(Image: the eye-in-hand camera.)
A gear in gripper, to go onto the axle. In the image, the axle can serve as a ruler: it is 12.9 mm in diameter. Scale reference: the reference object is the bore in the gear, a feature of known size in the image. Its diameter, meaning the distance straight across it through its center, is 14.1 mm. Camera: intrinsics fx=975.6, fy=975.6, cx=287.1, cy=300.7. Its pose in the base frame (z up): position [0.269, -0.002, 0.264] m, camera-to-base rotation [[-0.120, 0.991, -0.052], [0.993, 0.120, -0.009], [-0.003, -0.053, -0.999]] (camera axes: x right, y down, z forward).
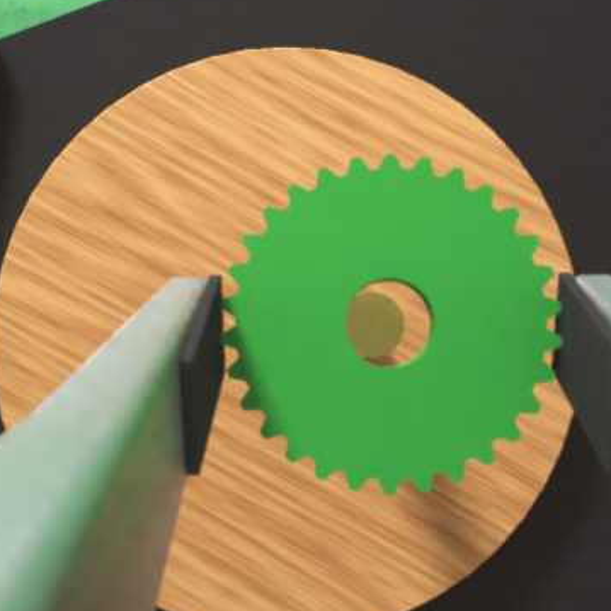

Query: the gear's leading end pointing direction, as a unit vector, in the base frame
[0.00, 0.04, -1.00]

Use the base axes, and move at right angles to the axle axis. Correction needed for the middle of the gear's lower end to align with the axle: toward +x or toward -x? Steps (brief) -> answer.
Move to the right ≈ 0.0 mm, along [-0.12, 0.99, 0.00]
Move toward the bottom of the picture ≈ -0.7 mm, along [0.99, 0.12, 0.00]
x: 0.0 × -0.12 + -0.7 × 0.99 = -0.7 mm
Answer: -x

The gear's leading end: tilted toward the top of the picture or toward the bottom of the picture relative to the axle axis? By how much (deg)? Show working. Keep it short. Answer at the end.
Leading end at [387, 324]
10 mm back along its center line: [391, 322]
If it were straight, that would be at [393, 322]
The difference has a component of 0.0 px toward the top of the picture
At about 6.45 px/mm, that's 0.0 / 6.45 = 0.0 mm
Its tail end leans asin(0.0 / 10) = 0° that way
Answer: 0 deg

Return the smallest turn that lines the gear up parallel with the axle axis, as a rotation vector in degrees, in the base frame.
[-2, 0, 0]

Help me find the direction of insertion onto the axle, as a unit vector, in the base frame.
[0.00, 0.00, -1.00]

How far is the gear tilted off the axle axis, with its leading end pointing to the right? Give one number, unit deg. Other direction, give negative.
+2
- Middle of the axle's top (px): [371, 324]
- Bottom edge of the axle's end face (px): [371, 357]
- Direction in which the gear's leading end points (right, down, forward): [0.04, 0.05, 1.00]

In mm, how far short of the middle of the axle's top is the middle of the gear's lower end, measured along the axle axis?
Can't tell exactly when looking along the axis: probably 18 to 38 mm. A side view would settle it.
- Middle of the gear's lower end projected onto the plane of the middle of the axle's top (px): [371, 328]
